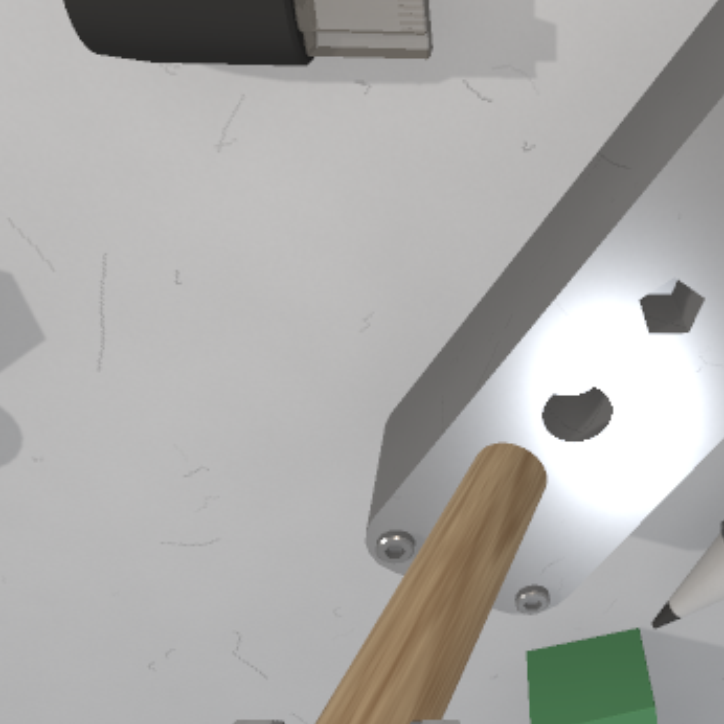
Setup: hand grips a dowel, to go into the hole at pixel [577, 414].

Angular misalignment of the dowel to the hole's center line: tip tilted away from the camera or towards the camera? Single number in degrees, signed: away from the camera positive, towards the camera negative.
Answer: 3

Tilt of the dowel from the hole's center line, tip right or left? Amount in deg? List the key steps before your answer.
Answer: Tip at (510, 473)
30 mm back along its center line: (411, 663)
If it were straight, that would be at (519, 669)
The difference has a component of 108.0 px left
At about 10.39 px/mm, that's 108.0 / 10.39 = 10.4 mm
Its rear end leans asin(10.4 / 30) = 20° that way, so its tip points right
So: 20° right
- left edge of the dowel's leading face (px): (474, 470)
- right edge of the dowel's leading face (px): (547, 476)
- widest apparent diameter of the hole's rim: 71 px
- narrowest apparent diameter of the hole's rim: 56 px
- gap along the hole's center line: 11.0 mm
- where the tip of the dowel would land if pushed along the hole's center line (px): (508, 423)
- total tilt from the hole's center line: 20°
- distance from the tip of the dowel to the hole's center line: 10.2 mm
